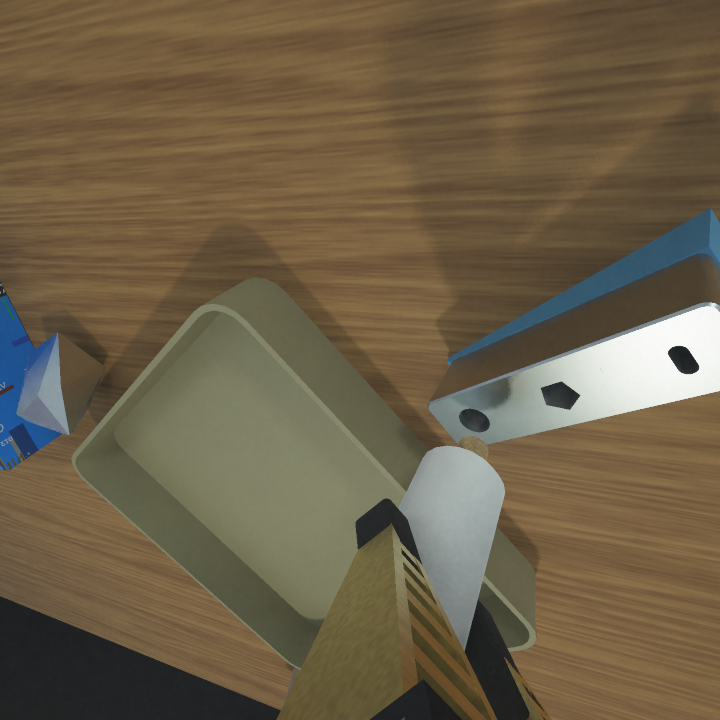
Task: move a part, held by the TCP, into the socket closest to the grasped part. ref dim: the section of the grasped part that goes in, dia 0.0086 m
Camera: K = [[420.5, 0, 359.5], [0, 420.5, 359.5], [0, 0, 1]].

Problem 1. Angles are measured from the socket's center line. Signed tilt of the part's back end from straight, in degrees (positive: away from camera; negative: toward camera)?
-5°
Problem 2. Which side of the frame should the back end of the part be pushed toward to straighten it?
Left
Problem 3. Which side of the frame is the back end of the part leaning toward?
Right
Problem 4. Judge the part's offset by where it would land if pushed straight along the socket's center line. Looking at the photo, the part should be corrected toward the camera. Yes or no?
No
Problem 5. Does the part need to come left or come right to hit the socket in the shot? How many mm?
Left, 2.8 mm
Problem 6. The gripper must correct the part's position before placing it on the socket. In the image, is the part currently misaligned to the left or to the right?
To the right
